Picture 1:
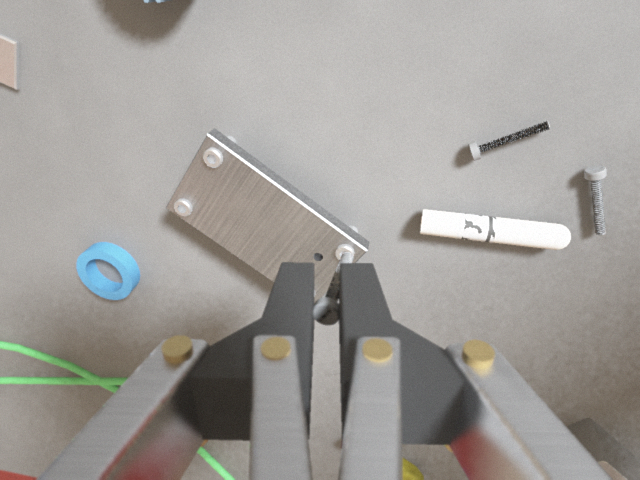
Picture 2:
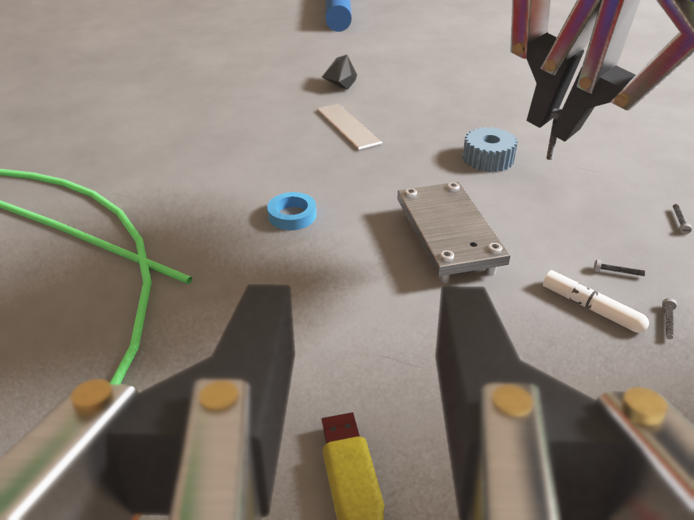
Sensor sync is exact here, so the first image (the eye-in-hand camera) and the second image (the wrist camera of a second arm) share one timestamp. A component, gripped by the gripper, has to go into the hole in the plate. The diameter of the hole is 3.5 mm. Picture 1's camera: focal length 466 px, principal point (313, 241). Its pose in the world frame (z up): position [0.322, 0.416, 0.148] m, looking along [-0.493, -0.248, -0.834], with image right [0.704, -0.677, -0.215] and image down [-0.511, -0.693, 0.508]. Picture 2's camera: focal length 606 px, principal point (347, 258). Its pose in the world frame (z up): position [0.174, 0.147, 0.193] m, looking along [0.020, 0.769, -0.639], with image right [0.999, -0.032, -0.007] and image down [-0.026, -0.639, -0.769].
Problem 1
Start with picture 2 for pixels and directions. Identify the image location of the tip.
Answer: (549, 158)
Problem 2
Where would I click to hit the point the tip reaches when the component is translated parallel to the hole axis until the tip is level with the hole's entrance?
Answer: (532, 230)
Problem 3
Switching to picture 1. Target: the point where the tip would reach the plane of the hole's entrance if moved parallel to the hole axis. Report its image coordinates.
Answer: (367, 187)
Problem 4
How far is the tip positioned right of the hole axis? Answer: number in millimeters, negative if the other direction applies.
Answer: +7.9
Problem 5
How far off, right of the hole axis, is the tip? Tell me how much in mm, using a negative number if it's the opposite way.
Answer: +7.9
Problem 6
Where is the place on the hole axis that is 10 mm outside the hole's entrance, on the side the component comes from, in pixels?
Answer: (311, 273)
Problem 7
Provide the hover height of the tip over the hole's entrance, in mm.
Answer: 40.2 mm
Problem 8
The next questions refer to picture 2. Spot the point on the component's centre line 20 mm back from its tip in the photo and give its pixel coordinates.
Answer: (557, 116)
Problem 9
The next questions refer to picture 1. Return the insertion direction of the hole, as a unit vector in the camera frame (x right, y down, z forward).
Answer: [0.21, -0.51, 0.83]
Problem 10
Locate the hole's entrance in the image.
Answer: (318, 257)
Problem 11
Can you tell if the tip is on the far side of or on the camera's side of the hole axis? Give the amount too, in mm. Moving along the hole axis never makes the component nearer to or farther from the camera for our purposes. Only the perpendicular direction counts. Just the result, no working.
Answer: camera's side, 31.1 mm
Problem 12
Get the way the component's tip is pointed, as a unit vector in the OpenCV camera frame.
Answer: [0.26, -0.50, 0.83]
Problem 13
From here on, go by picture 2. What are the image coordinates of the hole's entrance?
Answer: (473, 244)
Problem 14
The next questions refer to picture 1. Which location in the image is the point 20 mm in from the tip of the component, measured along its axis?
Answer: (328, 307)
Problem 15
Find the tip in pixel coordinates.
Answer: (347, 256)
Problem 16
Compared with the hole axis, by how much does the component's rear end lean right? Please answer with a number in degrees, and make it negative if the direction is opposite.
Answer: -3
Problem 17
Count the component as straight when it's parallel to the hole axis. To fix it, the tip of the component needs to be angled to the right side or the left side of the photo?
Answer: It needs to be angled to the left side.
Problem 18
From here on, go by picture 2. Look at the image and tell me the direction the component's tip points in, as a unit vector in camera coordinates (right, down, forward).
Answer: [0.04, 0.79, 0.61]
